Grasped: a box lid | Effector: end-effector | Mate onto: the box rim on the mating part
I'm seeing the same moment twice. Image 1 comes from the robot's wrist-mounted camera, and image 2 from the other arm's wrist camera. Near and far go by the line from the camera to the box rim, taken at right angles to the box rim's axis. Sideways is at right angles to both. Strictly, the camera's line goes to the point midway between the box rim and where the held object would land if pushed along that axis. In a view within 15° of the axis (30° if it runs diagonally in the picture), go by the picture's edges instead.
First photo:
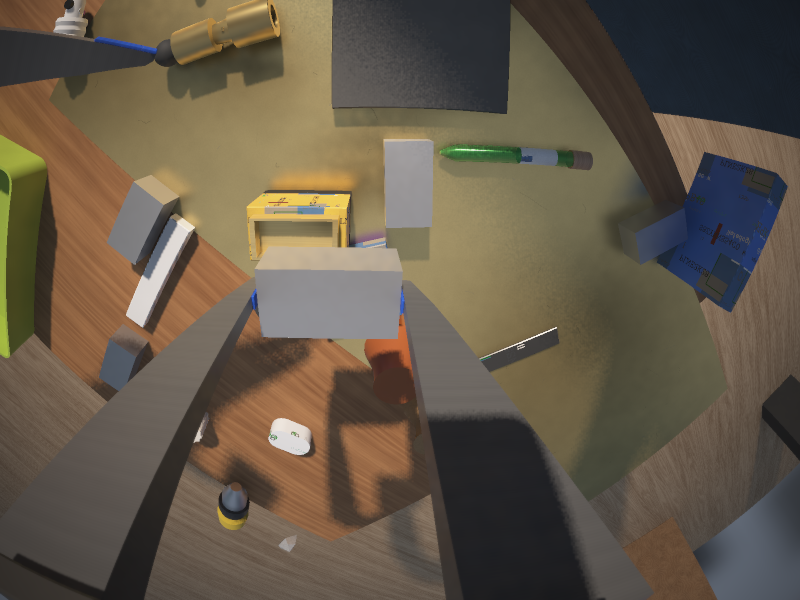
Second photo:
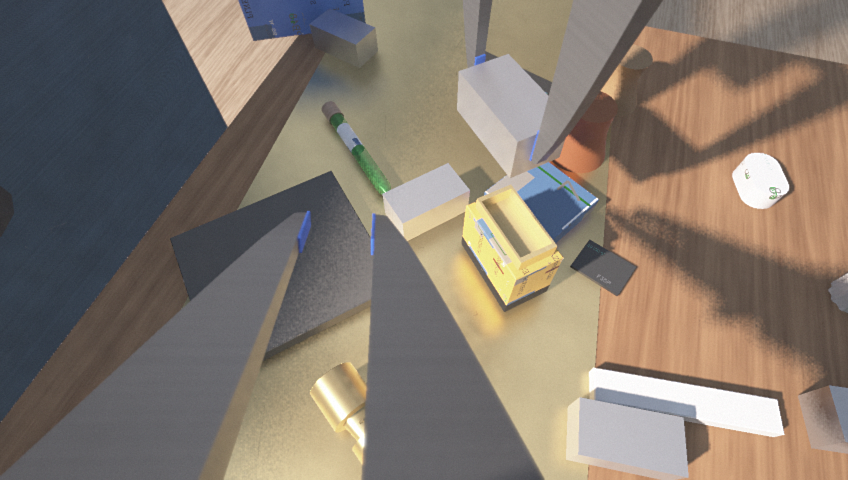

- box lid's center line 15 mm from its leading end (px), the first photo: (329, 295)
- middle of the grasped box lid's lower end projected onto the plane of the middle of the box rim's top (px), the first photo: (339, 242)
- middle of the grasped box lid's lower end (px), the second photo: (506, 133)
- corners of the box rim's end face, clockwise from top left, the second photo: (476, 198), (511, 184), (557, 246), (521, 263)
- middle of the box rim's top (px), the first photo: (293, 239)

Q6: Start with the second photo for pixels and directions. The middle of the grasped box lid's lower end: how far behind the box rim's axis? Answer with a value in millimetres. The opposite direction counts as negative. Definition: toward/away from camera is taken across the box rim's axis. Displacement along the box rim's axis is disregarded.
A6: 17.8

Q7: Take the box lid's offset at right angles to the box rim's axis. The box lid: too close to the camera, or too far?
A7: Too far
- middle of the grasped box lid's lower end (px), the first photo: (332, 278)
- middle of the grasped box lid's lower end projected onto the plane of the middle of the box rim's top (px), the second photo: (494, 189)
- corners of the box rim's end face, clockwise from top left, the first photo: (248, 218), (337, 219), (337, 261), (251, 259)

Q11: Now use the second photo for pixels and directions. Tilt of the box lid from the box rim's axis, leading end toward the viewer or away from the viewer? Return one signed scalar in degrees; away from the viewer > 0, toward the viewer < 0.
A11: -1

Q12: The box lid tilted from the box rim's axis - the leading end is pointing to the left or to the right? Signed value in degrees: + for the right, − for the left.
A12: 1
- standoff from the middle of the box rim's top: 43.1 mm
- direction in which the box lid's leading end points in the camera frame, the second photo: [0.02, 0.53, 0.85]
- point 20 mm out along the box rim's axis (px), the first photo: (285, 254)
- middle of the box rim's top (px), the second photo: (515, 221)
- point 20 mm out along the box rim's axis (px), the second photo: (522, 199)

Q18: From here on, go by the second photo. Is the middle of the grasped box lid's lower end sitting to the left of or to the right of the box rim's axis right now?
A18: left
